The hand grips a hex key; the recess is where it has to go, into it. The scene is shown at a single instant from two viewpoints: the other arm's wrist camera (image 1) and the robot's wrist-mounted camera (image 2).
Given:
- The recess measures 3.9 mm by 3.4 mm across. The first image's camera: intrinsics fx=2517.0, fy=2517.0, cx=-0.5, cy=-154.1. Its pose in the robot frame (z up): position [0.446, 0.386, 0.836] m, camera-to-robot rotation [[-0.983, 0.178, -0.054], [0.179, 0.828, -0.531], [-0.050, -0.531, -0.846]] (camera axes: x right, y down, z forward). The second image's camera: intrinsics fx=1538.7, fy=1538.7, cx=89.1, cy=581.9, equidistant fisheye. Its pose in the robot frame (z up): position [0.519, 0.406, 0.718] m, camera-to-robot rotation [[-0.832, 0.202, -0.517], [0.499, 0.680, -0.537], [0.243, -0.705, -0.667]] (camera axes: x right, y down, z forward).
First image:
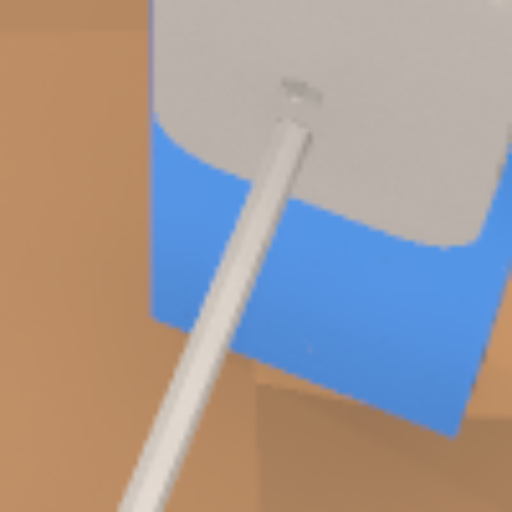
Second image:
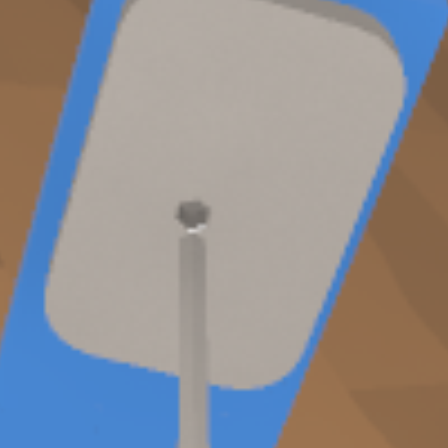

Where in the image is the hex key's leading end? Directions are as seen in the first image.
[296, 128]

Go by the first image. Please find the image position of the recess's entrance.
[301, 92]

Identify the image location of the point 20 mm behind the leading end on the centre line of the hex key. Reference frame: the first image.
[215, 327]

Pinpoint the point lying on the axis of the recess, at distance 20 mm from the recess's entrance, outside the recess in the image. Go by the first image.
[217, 289]

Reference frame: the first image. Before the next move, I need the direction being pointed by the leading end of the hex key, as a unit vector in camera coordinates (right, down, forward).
[0.40, -0.79, 0.47]

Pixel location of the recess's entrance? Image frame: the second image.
[193, 215]

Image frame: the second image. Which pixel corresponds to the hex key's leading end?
[191, 243]

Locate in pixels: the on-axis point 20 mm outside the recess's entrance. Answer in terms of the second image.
[192, 308]

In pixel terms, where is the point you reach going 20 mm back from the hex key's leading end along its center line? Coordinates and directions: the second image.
[192, 341]

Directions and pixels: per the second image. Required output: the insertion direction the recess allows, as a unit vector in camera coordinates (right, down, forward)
[0.06, -0.68, 0.74]

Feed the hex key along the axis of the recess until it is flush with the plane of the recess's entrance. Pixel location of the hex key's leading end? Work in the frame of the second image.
[191, 233]

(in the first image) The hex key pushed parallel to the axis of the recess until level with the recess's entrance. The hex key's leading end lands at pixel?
[305, 106]

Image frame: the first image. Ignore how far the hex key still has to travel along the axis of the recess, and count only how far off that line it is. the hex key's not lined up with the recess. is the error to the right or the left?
to the right

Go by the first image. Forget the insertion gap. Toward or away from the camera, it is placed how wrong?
Too far away from the camera

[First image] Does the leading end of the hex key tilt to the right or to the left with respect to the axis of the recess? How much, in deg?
0.6° left

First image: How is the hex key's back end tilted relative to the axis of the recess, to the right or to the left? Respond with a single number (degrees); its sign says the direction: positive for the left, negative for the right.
-0.6

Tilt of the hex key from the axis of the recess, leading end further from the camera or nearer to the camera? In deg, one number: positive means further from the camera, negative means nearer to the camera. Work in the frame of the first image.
0.0

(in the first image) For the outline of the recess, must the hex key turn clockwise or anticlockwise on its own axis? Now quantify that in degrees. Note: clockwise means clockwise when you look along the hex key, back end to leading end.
Hard to tell from this view: probably between 31.0° clockwise and 9.0° anticlockwise. A closer look or another angle would help.
